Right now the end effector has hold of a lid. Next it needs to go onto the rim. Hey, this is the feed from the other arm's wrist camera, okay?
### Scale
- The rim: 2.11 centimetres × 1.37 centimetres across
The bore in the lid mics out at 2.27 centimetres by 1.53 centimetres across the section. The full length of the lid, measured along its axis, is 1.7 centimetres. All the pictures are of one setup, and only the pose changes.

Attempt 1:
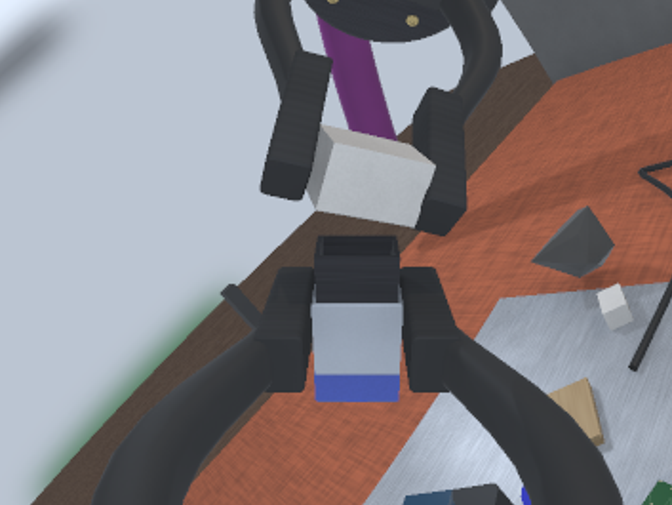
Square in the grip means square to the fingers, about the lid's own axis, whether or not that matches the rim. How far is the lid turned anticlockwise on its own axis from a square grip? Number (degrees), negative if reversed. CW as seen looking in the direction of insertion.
10.2
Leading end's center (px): [357, 205]
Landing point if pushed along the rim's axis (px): [357, 241]
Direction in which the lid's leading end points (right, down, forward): [-0.28, 0.85, 0.45]

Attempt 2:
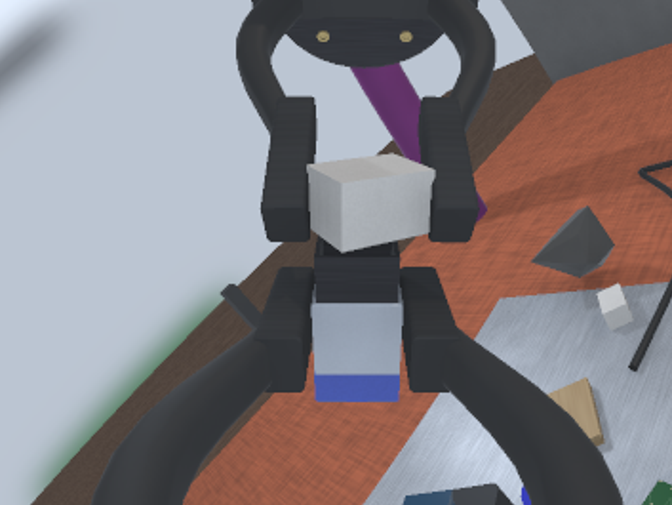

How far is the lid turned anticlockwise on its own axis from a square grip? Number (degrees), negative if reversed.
30.1
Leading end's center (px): [368, 230]
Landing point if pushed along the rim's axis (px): [368, 245]
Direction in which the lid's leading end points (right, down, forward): [-0.01, 0.88, 0.48]

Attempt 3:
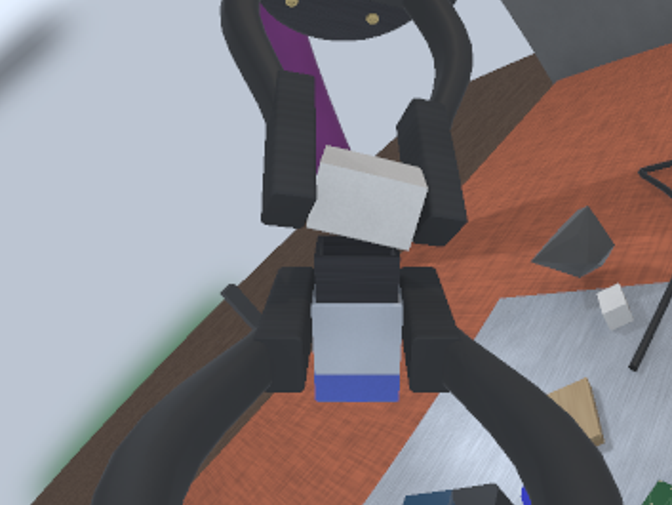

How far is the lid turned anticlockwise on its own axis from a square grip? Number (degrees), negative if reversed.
-14.7
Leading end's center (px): [358, 226]
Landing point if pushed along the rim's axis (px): [358, 241]
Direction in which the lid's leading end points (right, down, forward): [-0.23, 0.85, 0.47]

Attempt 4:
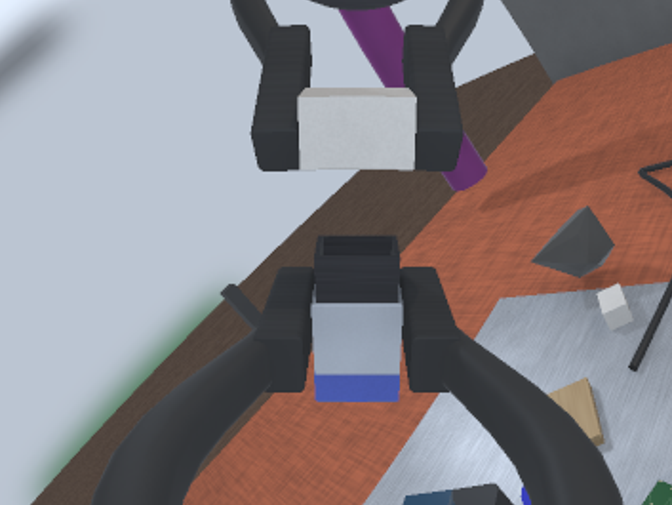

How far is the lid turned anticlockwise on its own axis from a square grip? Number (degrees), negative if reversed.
0.0
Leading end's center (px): [357, 160]
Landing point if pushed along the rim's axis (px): [357, 245]
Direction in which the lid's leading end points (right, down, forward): [0.00, 0.88, 0.48]

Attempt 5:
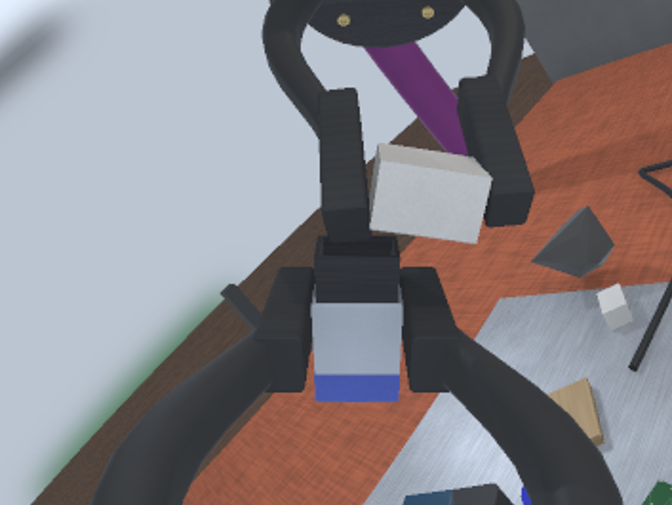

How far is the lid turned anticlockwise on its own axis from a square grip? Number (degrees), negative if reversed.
-0.1
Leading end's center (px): [419, 223]
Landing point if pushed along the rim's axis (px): [418, 248]
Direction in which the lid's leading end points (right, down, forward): [-0.14, 0.87, 0.48]

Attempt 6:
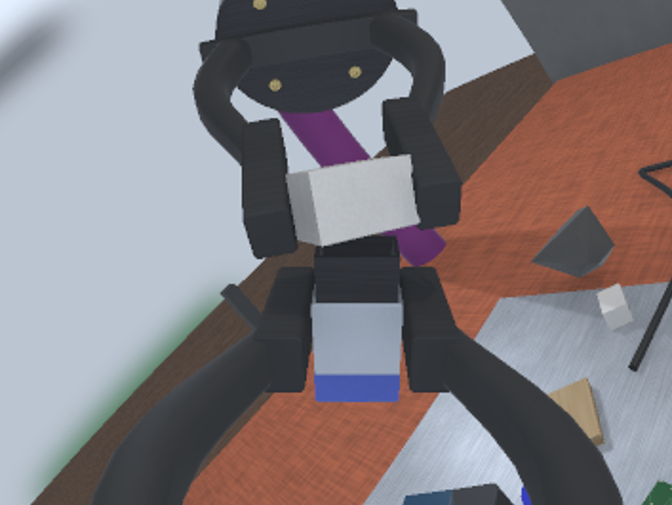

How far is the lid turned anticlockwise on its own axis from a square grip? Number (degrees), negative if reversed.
20.1
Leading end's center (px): [356, 231]
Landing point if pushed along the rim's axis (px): [356, 253]
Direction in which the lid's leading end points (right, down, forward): [0.16, 0.95, 0.26]

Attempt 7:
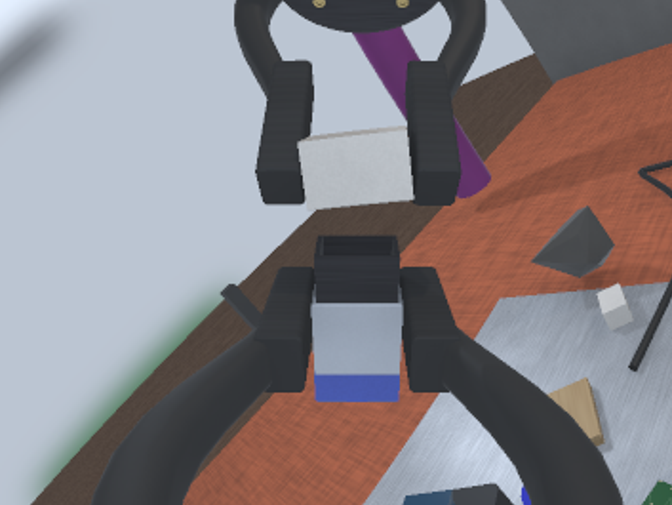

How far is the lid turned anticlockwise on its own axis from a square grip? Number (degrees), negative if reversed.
-3.3
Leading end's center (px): [362, 198]
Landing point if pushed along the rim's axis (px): [362, 240]
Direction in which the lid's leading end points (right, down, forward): [0.12, 0.93, 0.36]
